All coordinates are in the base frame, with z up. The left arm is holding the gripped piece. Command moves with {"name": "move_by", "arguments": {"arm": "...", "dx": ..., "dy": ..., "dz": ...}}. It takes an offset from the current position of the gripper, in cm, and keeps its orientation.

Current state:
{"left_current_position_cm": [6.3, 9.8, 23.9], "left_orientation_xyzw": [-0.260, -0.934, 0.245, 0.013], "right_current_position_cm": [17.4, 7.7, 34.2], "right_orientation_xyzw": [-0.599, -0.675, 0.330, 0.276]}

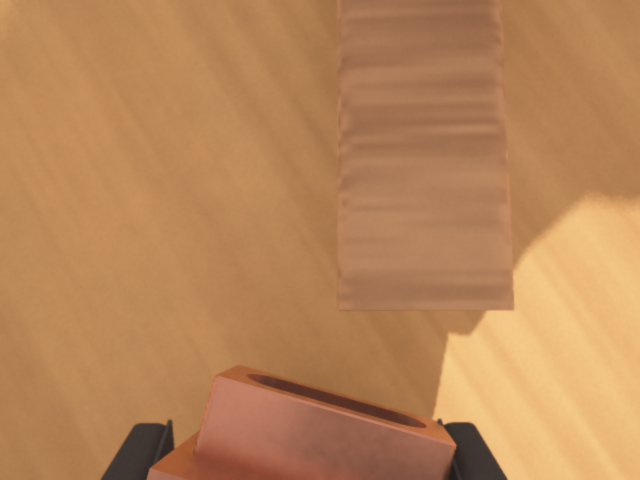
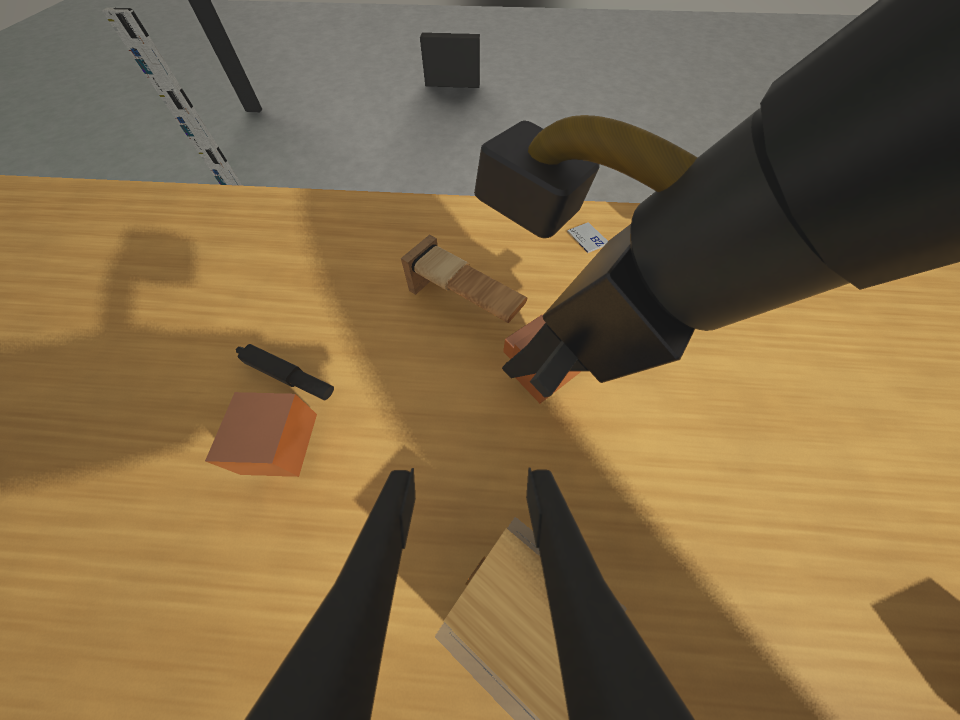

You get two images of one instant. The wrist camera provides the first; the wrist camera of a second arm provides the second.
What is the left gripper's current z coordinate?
23.9
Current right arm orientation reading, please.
[-0.599, -0.675, 0.330, 0.276]
